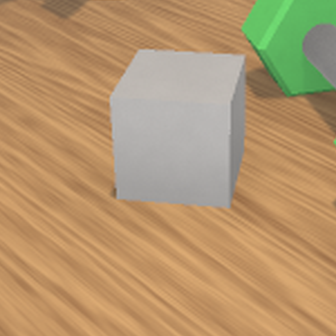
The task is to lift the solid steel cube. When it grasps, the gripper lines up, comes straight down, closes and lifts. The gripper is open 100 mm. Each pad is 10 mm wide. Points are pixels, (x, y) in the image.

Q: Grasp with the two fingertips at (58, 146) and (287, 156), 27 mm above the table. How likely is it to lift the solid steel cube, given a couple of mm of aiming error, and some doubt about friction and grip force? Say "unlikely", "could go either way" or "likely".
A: could go either way
